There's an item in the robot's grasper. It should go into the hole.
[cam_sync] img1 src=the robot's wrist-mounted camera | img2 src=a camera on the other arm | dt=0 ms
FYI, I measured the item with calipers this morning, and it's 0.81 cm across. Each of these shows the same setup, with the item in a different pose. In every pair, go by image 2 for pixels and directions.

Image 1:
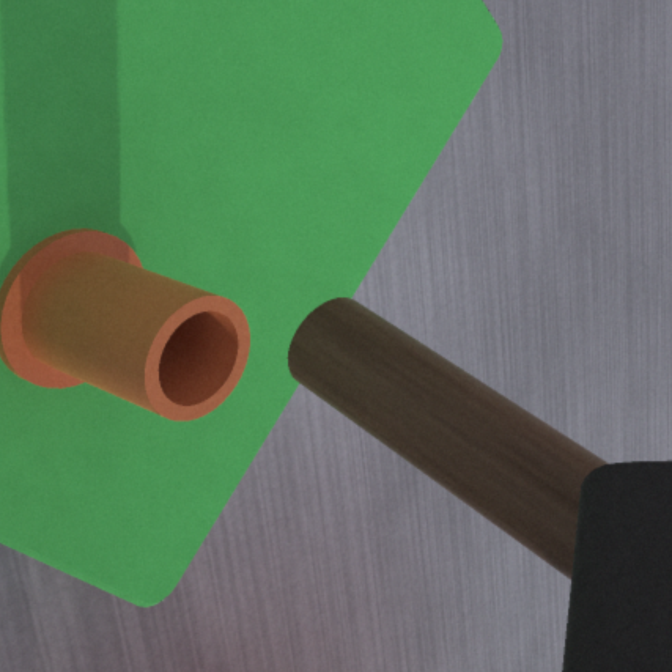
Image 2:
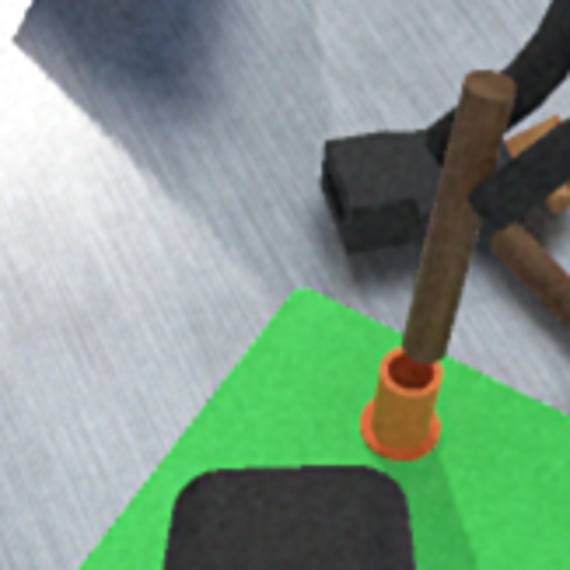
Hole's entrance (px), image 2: (411, 371)
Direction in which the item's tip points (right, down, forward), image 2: [-0.11, 0.70, 0.70]
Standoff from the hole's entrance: 14.5 mm

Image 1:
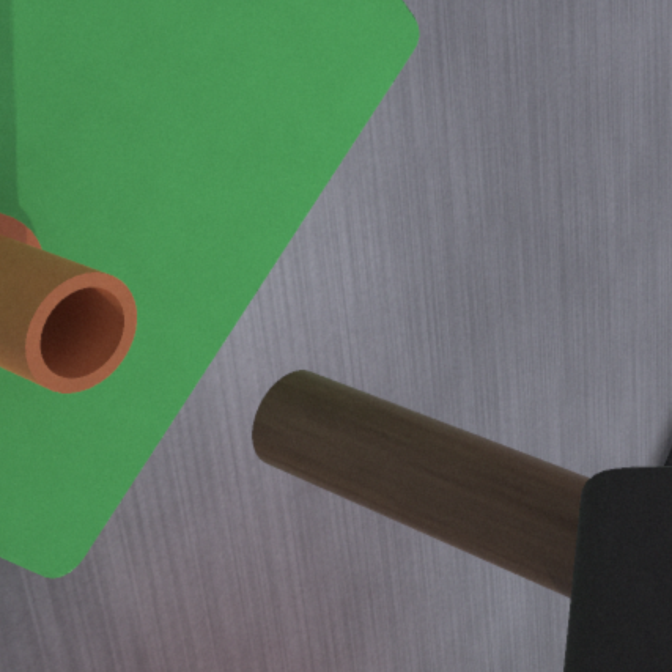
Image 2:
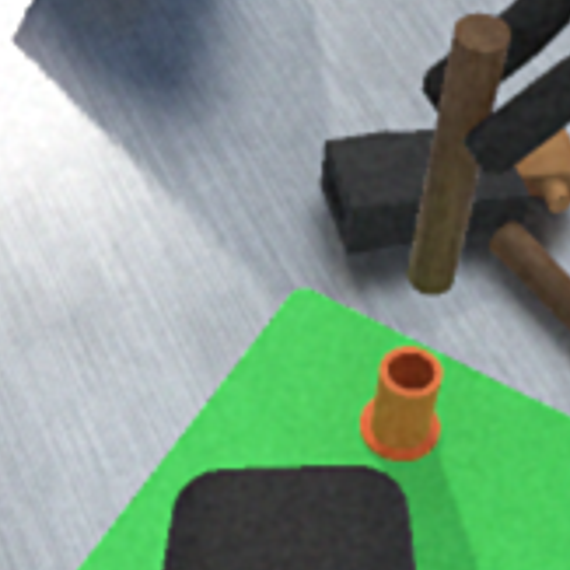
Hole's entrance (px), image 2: (411, 371)
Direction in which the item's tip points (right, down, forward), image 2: [-0.05, 0.57, 0.82]
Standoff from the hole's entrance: 27.1 mm

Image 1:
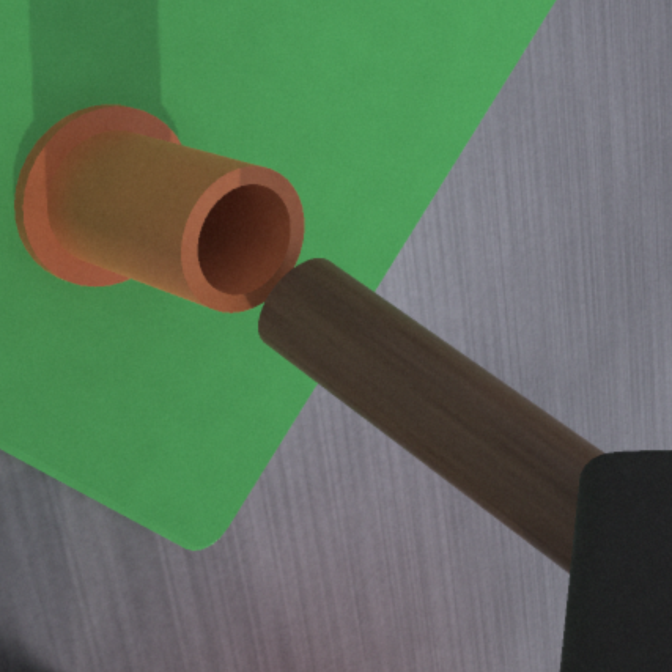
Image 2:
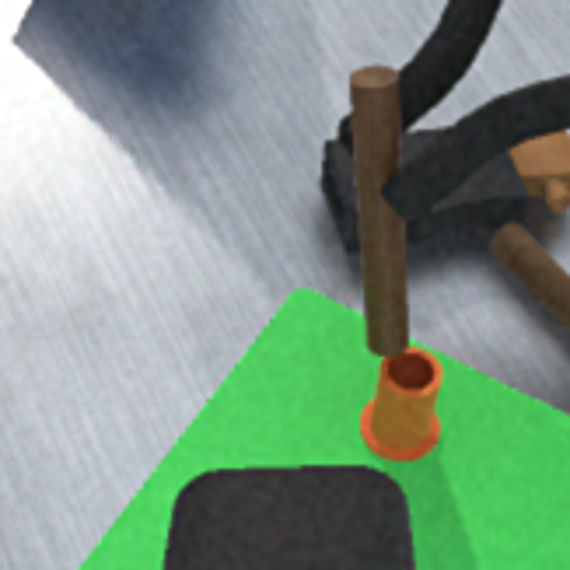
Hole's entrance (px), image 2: (411, 371)
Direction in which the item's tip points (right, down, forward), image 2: [0.09, 0.78, 0.62]
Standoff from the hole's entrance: 2.3 mm
